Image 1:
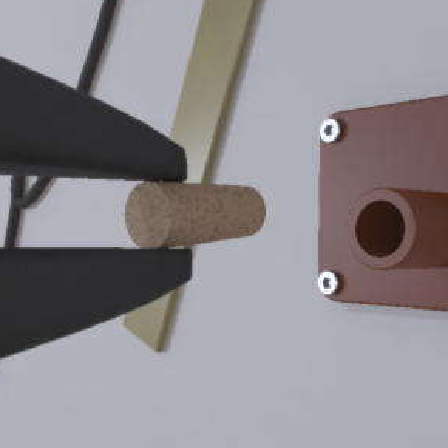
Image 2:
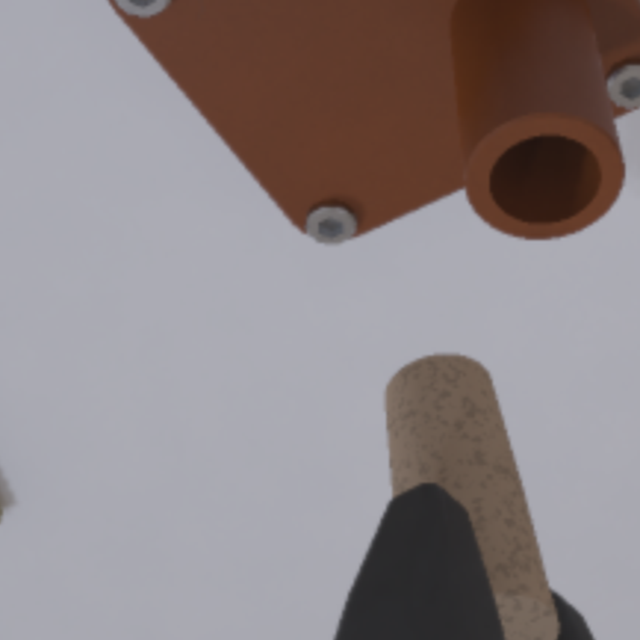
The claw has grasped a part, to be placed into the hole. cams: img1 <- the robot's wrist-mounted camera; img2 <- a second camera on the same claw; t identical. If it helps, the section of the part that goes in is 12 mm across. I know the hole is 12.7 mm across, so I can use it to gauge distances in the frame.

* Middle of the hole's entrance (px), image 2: [545, 180]
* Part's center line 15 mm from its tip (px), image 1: [196, 213]
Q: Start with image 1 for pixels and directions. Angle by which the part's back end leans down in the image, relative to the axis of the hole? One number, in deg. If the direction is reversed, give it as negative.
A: 3
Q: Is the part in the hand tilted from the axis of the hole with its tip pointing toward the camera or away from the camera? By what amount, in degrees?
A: 4° away
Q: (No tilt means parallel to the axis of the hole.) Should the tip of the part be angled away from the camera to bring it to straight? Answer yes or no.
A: no
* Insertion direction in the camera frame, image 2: [-0.12, -0.64, 0.76]
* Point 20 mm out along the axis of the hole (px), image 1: [321, 227]
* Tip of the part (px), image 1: [245, 211]
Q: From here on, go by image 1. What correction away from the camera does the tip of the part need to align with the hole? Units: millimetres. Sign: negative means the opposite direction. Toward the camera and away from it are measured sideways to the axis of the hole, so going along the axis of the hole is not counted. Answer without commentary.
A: -13
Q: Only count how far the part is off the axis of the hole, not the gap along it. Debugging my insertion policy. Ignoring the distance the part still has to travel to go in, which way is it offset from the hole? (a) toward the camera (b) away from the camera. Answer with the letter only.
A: b
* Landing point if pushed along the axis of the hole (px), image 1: [330, 214]
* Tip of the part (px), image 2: [438, 392]
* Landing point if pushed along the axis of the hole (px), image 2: [427, 207]
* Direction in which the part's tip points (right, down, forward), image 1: [0.74, -0.07, 0.67]
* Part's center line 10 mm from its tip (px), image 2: [453, 470]
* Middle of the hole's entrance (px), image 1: [379, 228]
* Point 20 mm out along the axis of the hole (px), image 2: [565, 302]
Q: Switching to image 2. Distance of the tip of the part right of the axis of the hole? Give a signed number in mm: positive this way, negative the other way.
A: -14
